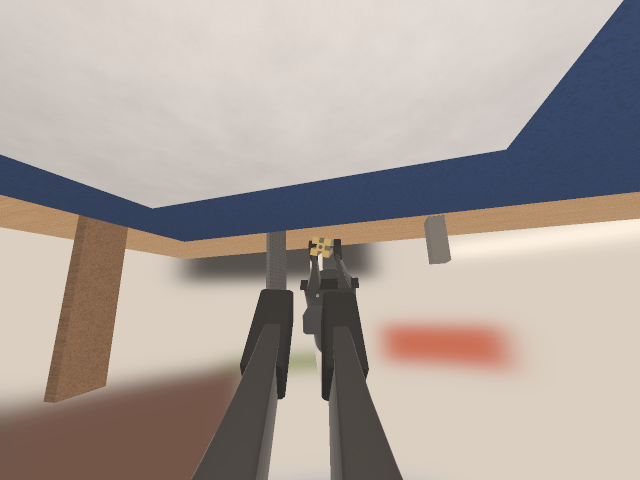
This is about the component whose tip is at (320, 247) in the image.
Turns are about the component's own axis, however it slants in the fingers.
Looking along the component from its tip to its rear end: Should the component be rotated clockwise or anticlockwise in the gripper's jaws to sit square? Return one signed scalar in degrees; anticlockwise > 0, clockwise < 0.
12

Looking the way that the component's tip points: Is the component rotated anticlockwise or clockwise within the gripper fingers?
Anticlockwise

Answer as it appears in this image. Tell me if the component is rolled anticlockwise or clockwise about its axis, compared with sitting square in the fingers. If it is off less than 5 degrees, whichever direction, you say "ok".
Clockwise
